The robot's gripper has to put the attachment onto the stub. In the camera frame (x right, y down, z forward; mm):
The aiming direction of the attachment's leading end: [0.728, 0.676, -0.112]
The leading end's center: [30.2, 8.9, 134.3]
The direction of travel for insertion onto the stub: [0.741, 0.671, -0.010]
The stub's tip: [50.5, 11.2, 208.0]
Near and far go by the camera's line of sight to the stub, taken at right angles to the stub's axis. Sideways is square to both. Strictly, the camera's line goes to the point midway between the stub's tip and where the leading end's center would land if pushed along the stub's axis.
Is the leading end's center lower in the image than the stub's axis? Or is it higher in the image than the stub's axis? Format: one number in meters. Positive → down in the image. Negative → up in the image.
0.0034
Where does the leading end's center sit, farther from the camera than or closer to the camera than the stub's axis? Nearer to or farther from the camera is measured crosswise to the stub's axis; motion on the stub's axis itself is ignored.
closer
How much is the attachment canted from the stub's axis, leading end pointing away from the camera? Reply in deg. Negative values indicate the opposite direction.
-6
